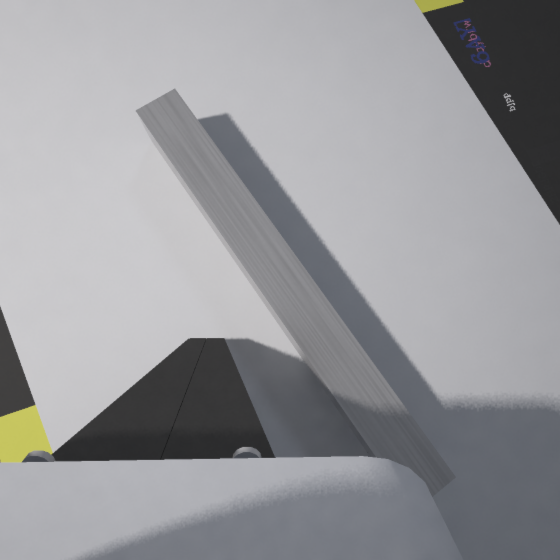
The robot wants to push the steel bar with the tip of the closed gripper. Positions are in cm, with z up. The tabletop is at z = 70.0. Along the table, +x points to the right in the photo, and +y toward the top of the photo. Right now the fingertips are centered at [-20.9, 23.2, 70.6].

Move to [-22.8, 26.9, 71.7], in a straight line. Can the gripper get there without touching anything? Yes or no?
Yes

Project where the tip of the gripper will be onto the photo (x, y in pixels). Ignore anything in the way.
[148, 237]
